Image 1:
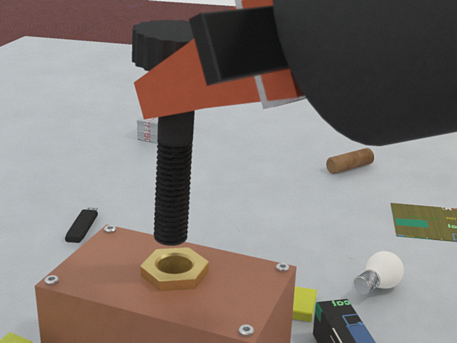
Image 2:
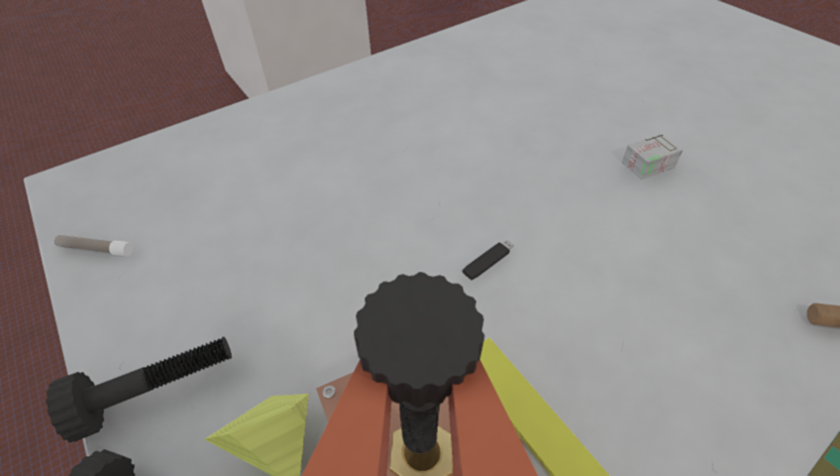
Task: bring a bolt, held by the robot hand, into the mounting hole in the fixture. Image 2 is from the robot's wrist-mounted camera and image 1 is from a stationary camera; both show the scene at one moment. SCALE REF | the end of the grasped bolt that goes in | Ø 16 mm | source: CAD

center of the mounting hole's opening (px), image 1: (174, 263)
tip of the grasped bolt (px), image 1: (170, 237)
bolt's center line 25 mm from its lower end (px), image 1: (172, 189)
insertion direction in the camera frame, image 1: [-0.03, 0.91, 0.41]
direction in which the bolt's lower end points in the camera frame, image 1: [-0.08, 0.90, 0.42]
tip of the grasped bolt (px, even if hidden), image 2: (419, 435)
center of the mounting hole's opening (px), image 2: (422, 451)
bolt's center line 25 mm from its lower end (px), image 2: (419, 414)
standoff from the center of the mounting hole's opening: 13 mm
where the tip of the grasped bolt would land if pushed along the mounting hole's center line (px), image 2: (420, 446)
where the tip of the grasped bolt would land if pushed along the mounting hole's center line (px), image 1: (170, 261)
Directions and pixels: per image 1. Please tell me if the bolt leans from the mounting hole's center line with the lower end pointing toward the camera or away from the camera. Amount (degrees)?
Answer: 1° away
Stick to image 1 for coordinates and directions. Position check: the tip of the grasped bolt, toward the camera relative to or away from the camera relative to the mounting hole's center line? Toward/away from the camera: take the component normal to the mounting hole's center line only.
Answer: away
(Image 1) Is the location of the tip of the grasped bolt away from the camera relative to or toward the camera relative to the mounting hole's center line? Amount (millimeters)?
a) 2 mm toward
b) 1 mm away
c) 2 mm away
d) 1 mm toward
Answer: b
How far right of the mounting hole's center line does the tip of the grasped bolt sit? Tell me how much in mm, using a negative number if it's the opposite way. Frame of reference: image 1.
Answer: -2
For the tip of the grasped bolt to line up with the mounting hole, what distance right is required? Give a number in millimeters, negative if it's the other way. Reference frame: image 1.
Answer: +2
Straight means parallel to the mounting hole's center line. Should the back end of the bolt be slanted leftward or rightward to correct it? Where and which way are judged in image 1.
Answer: It should be slanted leftward.
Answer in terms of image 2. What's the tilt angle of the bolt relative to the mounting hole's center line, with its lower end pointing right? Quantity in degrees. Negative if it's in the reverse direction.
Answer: -1
